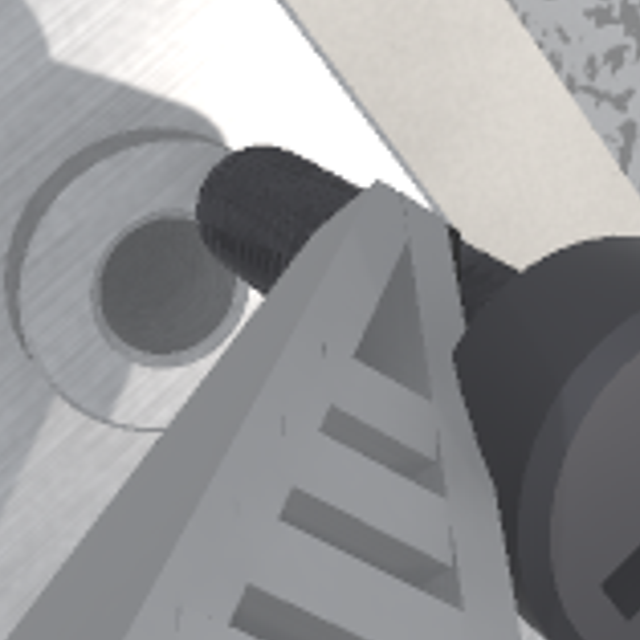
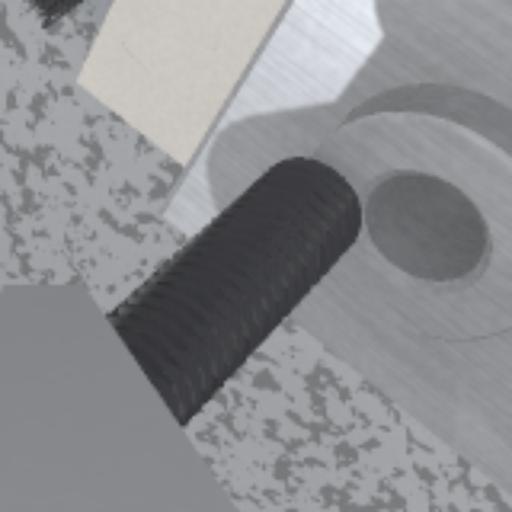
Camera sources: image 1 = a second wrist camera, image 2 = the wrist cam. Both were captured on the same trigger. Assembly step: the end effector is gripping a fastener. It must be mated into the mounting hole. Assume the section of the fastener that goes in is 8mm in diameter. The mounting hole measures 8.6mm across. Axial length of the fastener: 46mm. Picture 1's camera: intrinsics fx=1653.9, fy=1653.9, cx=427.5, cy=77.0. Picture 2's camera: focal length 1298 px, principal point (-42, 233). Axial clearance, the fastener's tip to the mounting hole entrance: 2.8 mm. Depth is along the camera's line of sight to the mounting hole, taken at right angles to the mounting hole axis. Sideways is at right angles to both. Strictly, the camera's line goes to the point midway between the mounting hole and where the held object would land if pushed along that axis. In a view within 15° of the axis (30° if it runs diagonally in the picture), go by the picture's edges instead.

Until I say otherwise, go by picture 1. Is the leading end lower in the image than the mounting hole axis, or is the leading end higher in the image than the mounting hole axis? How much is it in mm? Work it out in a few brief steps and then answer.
Leading end at (256, 206), mounting hole at (171, 289)
Gap along the axis ≈ 2.8 mm
Pushed straight in, it lands at (241, 197)
Its miss has a component of 83.9 px up in the image
Scale that way ≈ 15.93 px/mm
Offset = 83.9 / 15.93 = 5.3 mm
Answer: Higher, 5.3 mm
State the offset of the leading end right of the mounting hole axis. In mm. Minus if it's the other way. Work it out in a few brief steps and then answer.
Leading end at (256, 206), mounting hole at (171, 289)
Gap along the axis ≈ 2.8 mm
Pushed straight in, it lands at (241, 197)
Its miss has a component of 72.0 px right
Scale that way ≈ 15.87 px/mm
Offset = 72.0 / 15.87 = 4.5 mm
Answer: 4.5
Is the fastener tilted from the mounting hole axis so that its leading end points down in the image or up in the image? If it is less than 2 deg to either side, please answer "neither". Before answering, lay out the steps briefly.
Leading end at (256, 206)
30 mm back along its center line: (495, 358)
If it were straight, that would be at (477, 348)
The difference has a component of 12.1 px down in the image
At about 22.03 px/mm, that's 12.1 / 22.03 = 0.5 mm
Its tail end leans asin(0.5 / 30) = 1° that way, so its leading end points up in the image
Answer: neither
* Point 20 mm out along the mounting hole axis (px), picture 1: (282, 389)
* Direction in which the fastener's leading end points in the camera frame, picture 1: [-0.44, -0.15, 0.88]
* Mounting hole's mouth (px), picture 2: (419, 233)
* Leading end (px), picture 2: (311, 205)
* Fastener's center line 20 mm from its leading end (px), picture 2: (159, 356)
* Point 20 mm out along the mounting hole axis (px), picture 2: (280, 399)
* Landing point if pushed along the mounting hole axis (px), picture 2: (329, 186)
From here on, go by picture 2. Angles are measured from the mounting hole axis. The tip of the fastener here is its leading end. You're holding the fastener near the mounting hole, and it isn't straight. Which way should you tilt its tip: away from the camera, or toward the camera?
toward
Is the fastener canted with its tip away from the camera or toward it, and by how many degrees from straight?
Tip away from the camera, 2°
